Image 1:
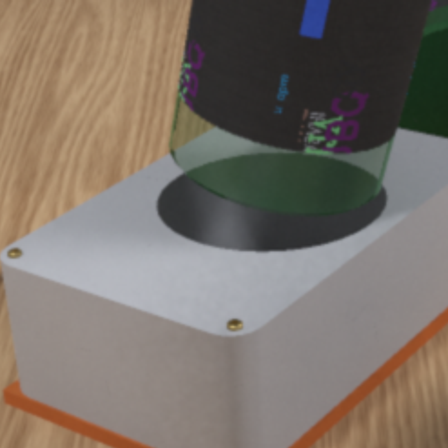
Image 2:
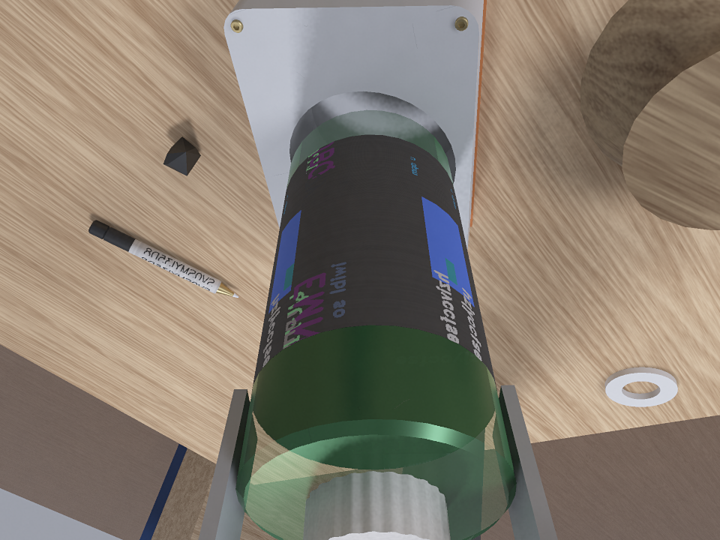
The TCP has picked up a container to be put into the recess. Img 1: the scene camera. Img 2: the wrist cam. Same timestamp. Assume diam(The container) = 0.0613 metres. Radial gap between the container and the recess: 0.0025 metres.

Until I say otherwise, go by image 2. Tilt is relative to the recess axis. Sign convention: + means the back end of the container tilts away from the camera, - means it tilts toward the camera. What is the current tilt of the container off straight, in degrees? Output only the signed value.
-9

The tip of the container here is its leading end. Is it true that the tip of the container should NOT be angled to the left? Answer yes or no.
yes

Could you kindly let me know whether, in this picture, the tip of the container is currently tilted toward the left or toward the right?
The tip is tilted toward the left.

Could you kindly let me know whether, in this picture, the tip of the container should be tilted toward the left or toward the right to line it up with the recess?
The tip should be tilted toward the right.

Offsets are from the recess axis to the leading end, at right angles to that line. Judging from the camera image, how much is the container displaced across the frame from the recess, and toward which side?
1.0 mm toward the right

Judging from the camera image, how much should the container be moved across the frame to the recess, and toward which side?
1.0 mm toward the left
